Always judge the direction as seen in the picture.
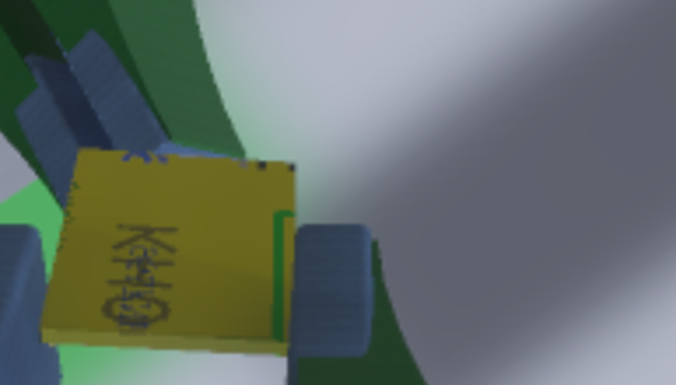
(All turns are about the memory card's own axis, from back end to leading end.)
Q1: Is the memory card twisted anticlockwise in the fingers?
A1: no
